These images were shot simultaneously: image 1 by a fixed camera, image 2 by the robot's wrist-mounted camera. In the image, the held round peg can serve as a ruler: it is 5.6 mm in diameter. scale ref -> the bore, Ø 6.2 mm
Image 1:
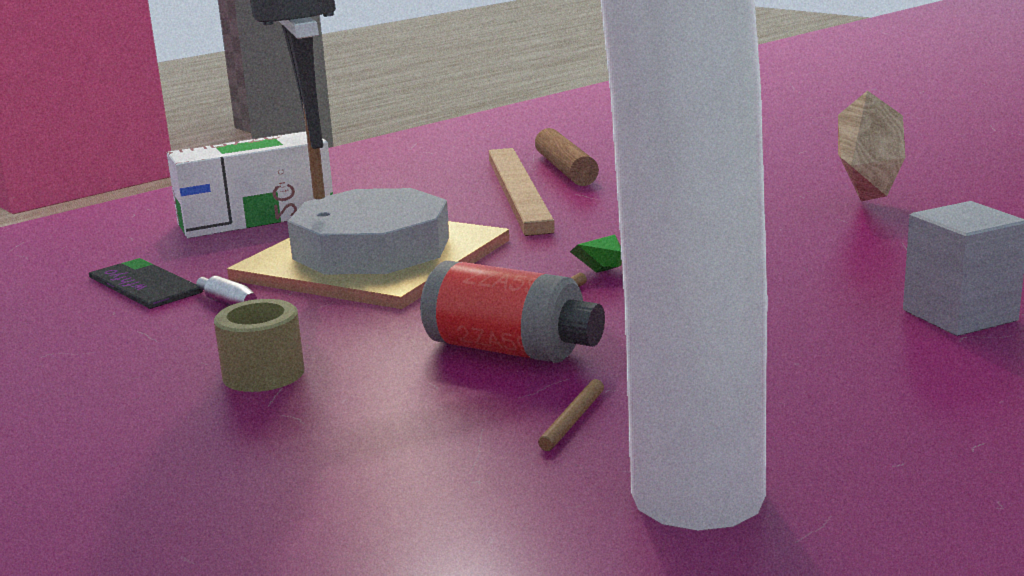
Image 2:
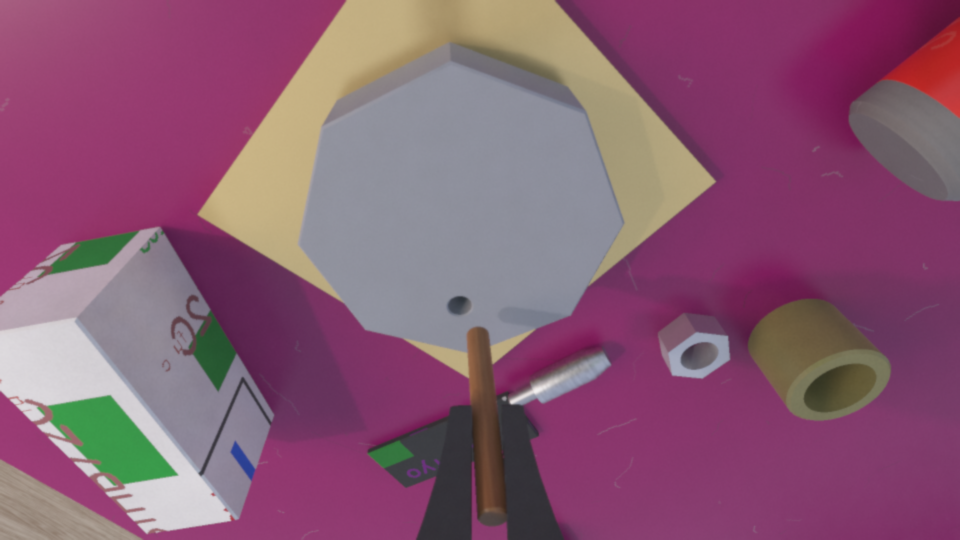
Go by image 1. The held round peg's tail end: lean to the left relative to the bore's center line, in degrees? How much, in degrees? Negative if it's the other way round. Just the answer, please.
0
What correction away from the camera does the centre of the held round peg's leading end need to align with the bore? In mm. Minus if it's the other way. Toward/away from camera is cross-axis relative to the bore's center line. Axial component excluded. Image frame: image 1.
4.1
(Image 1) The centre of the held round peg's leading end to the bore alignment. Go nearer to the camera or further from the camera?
further
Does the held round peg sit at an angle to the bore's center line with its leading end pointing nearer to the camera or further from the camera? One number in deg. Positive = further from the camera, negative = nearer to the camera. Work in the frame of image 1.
0
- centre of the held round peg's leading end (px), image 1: [319, 197]
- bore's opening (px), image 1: [323, 214]
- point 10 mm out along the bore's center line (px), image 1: [321, 194]
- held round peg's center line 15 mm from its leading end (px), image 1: [315, 166]
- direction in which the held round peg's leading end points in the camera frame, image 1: [0.05, 0.93, 0.36]
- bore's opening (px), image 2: [460, 306]
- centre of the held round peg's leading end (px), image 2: [477, 334]
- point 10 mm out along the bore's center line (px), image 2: [461, 332]
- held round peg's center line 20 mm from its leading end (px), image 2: [483, 396]
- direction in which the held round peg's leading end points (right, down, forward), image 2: [-0.06, -0.56, 0.83]
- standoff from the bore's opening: 9.5 mm
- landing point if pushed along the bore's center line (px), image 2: [475, 309]
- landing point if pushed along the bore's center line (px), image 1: [321, 217]
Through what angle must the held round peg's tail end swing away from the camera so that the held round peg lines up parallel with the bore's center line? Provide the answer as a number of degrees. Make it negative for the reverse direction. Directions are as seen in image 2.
0
